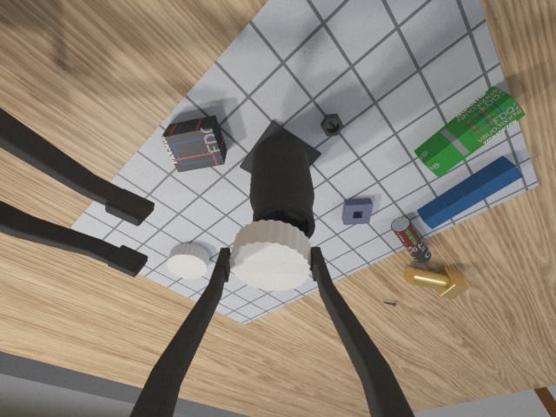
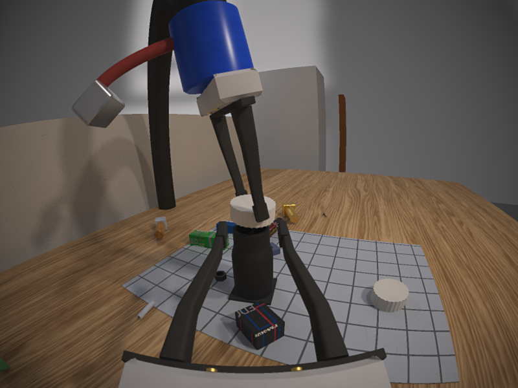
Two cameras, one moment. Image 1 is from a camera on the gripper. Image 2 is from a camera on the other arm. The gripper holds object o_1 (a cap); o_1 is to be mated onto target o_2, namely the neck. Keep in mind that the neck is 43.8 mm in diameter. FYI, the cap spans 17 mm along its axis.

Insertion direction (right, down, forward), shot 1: [-0.01, -0.66, 0.75]
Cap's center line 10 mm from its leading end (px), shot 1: (270, 259)
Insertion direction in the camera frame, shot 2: [0.04, 0.97, 0.26]
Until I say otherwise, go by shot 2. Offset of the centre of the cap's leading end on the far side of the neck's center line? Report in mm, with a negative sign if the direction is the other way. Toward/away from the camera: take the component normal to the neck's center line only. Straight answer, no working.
-7.7
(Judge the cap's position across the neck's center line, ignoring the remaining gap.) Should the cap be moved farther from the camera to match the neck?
Yes
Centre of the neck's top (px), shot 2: (251, 227)
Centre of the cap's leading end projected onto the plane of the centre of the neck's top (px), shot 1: (272, 228)
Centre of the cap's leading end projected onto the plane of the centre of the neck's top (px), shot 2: (253, 230)
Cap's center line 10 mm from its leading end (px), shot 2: (252, 208)
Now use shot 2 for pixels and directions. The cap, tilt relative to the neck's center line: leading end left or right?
Left
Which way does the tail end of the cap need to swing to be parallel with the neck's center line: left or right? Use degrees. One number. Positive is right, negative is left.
-4
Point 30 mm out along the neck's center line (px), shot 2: (249, 203)
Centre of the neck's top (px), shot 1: (283, 229)
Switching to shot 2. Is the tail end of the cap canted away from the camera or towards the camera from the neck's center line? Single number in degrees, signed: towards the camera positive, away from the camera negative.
6
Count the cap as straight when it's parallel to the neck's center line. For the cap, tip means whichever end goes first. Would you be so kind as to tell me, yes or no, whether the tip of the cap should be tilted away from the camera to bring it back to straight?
No
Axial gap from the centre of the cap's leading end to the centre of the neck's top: 16.6 mm
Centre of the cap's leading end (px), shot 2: (252, 216)
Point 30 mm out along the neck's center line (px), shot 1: (285, 264)
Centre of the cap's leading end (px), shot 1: (272, 246)
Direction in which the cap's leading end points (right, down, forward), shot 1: [0.12, -0.68, 0.72]
